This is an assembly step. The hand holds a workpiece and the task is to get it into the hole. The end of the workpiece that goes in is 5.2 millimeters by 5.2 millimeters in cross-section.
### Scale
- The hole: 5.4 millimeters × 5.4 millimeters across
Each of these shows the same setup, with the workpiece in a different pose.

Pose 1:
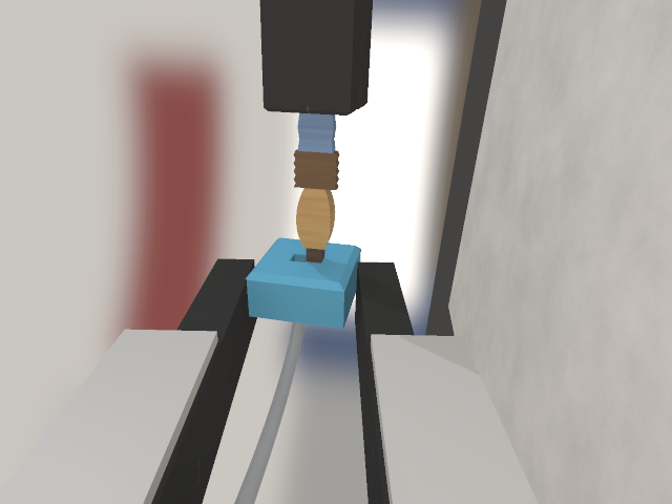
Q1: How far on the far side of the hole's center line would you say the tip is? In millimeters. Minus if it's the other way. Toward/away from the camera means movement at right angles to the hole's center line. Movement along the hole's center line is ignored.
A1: -2.2
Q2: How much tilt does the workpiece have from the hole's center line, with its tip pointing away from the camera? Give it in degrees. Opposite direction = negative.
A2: -3
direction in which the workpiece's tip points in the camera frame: [-0.03, 0.91, 0.40]

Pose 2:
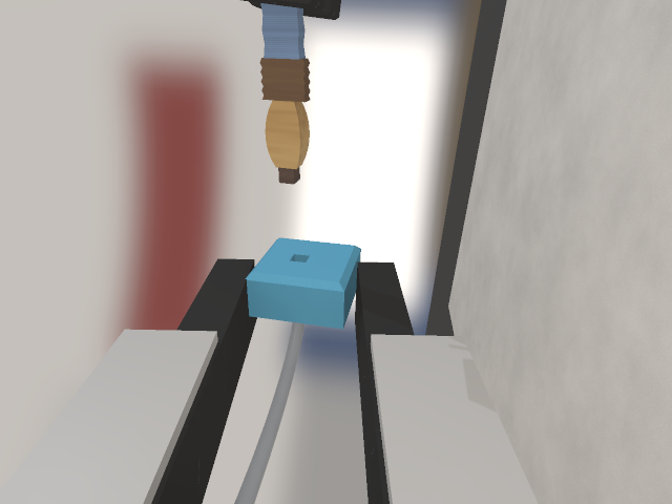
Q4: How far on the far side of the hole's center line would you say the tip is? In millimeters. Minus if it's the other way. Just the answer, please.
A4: 3.4
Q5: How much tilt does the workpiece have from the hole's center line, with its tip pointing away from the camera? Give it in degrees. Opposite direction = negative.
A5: 1
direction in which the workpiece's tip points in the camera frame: [-0.01, 0.88, 0.48]
